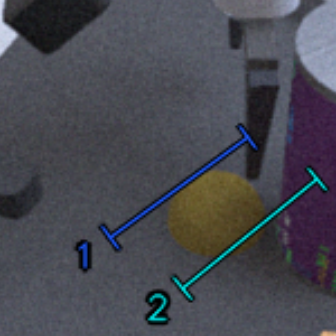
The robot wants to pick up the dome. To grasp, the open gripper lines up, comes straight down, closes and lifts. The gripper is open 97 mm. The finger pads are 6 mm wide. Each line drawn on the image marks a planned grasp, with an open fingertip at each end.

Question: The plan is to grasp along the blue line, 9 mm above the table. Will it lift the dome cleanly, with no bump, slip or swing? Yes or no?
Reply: No
